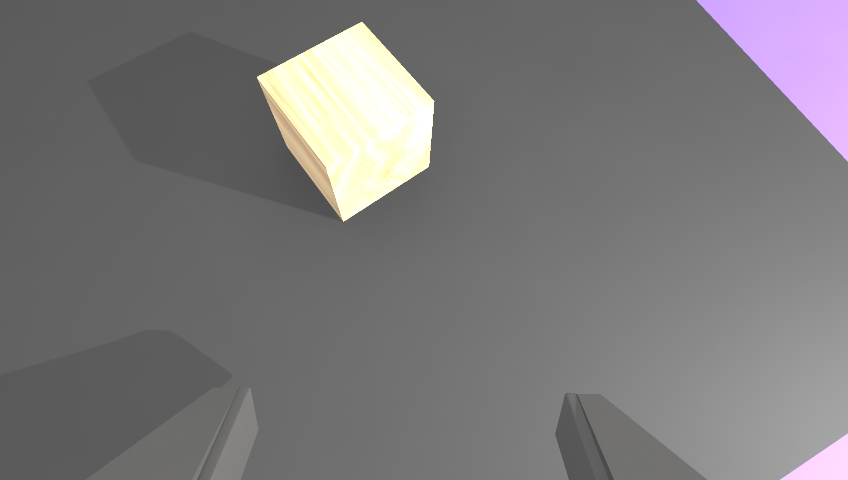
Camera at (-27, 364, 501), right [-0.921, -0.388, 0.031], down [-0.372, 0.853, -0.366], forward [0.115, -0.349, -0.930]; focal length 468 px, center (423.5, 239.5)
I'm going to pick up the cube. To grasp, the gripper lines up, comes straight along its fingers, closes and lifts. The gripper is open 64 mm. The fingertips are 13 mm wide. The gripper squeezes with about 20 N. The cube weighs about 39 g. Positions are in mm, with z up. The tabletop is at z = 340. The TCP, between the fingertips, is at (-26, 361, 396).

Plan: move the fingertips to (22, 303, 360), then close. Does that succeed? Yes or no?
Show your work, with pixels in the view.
Open fingertips: (251, 182) and (441, 187)
Their height above the table: 20 mm
Way in: clear.
The fingers overlap it by 11 mm from their tips.
They meet a corner or a slope.
That's too steep for friction to hold.
Answer: No
